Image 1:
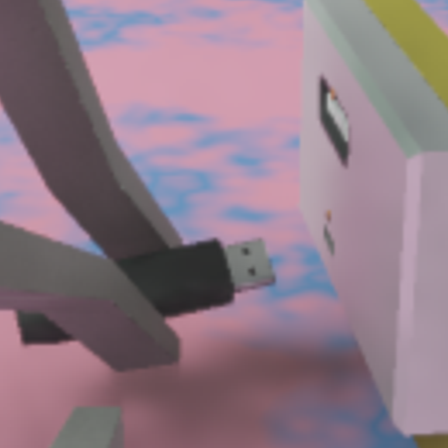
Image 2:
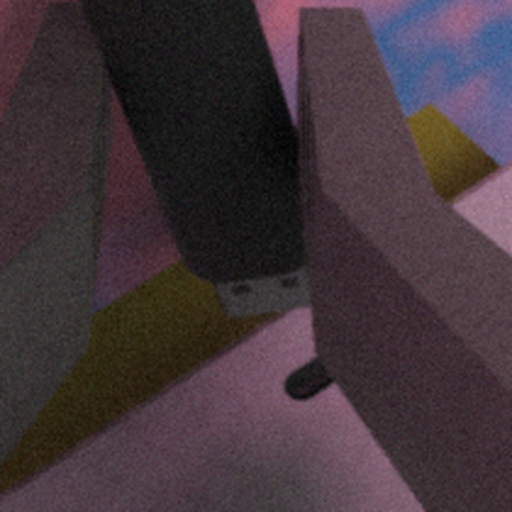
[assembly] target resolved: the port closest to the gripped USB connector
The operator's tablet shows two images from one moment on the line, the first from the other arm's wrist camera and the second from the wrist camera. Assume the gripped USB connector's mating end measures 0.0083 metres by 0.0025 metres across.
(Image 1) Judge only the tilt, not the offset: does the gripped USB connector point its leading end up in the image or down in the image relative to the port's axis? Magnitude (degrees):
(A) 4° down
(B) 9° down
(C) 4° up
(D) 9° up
D
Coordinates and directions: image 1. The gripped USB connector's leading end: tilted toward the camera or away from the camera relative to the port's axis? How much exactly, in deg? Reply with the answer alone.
away, 1°
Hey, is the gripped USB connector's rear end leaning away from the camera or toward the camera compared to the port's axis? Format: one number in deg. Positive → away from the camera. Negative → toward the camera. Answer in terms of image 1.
-1
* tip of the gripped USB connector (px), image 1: (269, 260)
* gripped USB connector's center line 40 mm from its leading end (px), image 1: (21, 317)
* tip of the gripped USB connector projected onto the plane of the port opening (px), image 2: (284, 379)
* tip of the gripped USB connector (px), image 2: (275, 300)
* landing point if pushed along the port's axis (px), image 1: (333, 256)
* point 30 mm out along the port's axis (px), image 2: (307, 115)
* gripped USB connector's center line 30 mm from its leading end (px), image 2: (173, 15)
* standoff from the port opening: 10.4 mm
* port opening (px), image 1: (329, 240)
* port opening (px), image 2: (330, 365)
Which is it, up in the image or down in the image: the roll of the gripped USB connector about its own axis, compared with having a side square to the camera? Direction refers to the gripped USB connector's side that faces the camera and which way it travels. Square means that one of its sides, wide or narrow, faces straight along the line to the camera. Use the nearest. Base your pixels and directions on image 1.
up
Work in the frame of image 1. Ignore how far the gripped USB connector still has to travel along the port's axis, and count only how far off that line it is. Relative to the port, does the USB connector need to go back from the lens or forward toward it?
Back from the lens, 2.7 mm.
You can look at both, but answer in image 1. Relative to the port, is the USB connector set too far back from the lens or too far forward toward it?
Too far forward toward the lens, 2.7 mm.
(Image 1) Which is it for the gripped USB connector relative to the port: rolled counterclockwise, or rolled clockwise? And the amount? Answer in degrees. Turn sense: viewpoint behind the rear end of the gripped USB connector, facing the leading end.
clockwise, 36°
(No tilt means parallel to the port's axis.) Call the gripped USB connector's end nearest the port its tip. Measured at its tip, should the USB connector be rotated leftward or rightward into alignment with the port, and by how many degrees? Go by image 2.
Leftward, 9°
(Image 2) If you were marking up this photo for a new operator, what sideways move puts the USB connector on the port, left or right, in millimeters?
Right, 3.7 mm
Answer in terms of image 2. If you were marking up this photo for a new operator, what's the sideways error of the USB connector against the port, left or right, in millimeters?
Left, 3.7 mm
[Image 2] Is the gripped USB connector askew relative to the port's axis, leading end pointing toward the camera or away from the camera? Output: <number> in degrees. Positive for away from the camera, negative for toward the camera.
-4
